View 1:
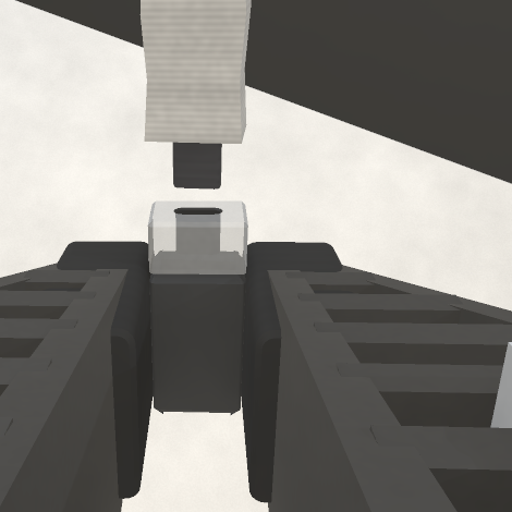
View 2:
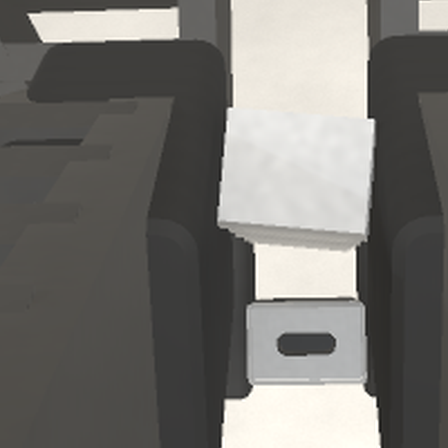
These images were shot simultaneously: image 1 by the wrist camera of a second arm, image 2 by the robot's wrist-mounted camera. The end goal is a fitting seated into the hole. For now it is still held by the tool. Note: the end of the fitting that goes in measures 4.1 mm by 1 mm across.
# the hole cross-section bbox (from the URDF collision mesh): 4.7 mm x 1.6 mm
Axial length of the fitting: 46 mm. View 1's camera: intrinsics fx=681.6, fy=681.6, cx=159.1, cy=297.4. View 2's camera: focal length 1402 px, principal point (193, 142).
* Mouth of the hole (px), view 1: (198, 210)
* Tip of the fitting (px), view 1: (197, 186)
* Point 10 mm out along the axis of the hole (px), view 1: (198, 112)
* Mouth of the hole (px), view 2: (306, 343)
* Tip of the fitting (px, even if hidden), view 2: (302, 211)
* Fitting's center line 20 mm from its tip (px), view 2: (300, 198)
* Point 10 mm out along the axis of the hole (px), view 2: (305, 350)
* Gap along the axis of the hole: 6.3 mm
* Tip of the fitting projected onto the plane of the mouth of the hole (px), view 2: (302, 214)
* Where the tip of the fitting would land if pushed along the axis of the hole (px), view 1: (196, 254)
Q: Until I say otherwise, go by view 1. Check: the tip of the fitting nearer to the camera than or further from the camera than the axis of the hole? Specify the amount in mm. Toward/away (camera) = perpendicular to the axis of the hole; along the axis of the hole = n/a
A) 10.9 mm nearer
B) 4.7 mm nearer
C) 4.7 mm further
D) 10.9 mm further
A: A
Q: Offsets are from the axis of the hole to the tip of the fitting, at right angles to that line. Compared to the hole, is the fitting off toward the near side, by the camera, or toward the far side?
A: Toward the near side, 10.9 mm.
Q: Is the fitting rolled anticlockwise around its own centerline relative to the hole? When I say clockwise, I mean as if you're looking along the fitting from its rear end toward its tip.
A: No
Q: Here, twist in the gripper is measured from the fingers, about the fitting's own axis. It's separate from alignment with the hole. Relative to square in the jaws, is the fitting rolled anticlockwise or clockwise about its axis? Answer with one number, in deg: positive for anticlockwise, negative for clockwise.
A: -5.8
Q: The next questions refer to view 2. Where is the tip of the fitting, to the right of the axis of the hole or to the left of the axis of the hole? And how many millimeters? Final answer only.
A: Left, 0.2 mm
